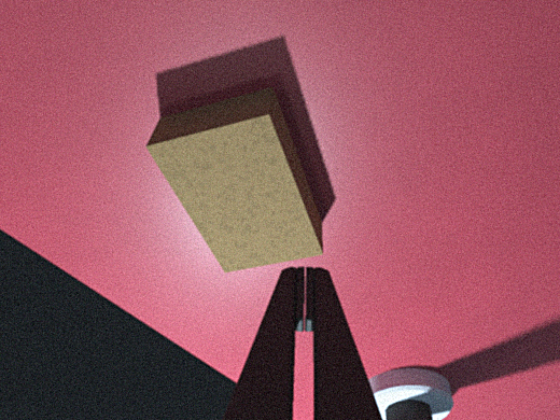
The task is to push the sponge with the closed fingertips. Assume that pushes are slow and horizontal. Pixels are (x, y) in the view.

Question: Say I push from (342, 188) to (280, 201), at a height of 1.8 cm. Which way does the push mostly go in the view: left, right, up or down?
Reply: left

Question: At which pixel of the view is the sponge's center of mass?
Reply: (246, 190)

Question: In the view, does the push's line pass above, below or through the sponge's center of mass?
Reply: Below it

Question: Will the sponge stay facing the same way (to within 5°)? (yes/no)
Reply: no
